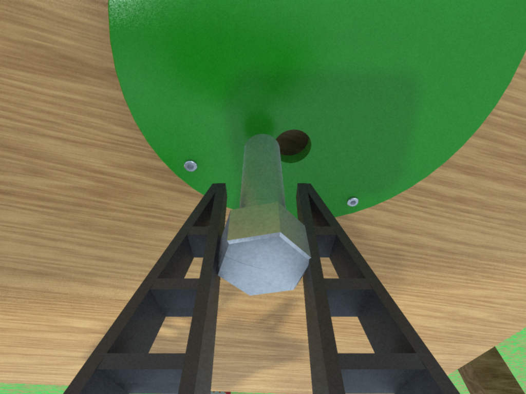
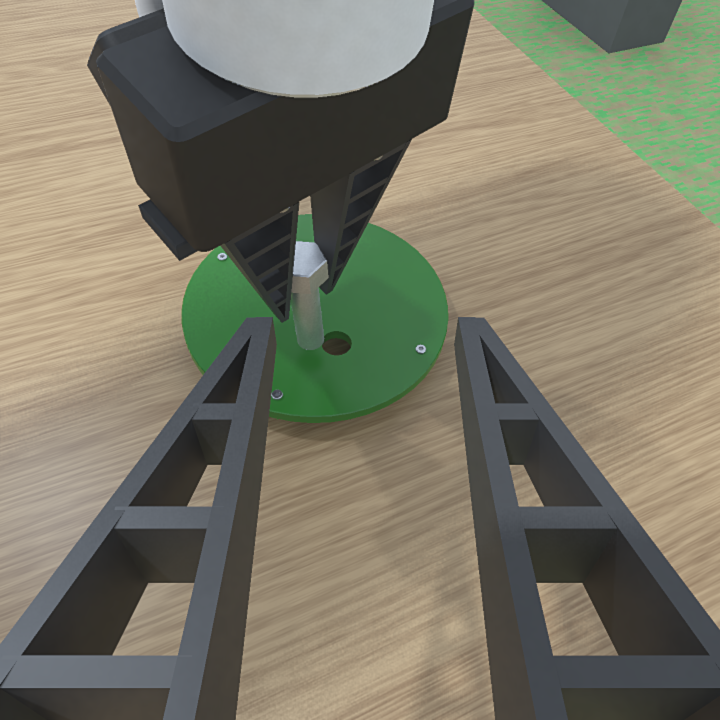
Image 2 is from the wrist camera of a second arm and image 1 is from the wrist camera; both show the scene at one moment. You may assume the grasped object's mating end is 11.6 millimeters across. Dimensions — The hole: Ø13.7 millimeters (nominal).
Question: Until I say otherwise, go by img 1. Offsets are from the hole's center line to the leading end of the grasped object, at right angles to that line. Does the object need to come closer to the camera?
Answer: No.
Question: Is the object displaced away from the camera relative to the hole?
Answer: No
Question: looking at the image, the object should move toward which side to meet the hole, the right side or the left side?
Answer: the right side
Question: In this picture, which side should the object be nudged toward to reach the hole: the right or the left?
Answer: It should be nudged toward the right.
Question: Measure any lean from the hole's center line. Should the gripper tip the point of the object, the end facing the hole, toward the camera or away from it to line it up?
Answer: Toward the camera
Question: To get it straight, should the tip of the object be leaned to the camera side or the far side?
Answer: Lean it 3° to the camera side.
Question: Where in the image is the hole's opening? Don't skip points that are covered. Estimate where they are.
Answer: [292, 146]
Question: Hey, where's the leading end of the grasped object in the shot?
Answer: [262, 150]
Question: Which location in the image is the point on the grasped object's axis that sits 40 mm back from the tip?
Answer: [262, 236]
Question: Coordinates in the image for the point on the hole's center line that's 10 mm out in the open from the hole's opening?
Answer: [296, 162]
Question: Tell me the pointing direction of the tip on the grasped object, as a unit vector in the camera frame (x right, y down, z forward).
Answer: [0.00, -0.62, 0.79]
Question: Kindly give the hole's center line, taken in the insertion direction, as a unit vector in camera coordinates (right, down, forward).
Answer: [-0.06, -0.64, 0.76]
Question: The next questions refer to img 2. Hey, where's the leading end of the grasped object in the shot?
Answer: [310, 339]
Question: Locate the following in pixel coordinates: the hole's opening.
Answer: [336, 343]
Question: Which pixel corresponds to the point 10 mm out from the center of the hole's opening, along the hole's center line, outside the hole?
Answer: [336, 329]
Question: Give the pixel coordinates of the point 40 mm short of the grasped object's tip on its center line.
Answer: [301, 274]
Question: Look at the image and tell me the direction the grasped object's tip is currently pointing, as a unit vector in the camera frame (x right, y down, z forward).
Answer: [0.01, 0.59, 0.81]
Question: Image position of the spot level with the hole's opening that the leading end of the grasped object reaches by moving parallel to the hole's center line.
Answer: [311, 350]
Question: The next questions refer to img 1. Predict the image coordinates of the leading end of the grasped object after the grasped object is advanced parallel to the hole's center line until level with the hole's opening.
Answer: [260, 138]
